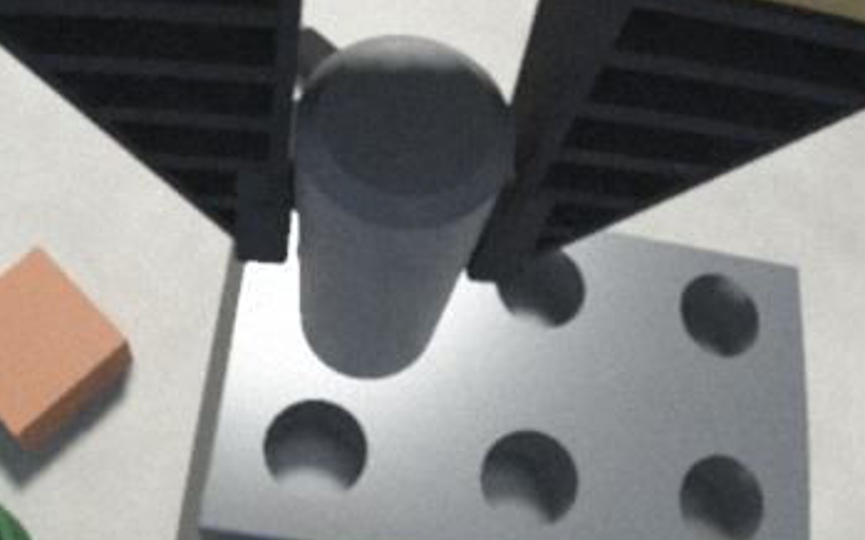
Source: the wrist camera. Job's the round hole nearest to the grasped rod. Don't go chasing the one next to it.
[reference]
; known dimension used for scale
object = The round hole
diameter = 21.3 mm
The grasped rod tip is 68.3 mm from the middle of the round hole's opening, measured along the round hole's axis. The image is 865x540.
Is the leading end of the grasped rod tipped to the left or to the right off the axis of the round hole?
right
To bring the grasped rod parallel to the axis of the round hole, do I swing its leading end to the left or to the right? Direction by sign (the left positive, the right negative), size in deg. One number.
2
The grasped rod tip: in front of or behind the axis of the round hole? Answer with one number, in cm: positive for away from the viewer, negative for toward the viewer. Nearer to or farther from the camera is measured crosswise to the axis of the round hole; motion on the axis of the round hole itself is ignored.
0.1
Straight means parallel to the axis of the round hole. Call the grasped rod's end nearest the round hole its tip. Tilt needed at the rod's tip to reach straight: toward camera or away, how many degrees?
Toward, 7°
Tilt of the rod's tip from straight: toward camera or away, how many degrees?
Away, 7°
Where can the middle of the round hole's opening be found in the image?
(315, 448)
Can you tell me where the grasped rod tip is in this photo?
(366, 317)
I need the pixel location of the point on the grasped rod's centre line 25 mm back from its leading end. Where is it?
(380, 252)
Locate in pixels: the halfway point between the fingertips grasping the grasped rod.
(377, 244)
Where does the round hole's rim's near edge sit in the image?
(300, 497)
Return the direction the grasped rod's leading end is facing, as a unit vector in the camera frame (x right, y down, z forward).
[0.00, 0.31, 0.95]
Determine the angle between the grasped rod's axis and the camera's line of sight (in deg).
17
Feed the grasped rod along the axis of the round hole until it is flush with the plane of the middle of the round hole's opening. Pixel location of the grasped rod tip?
(324, 447)
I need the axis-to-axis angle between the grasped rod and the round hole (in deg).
7
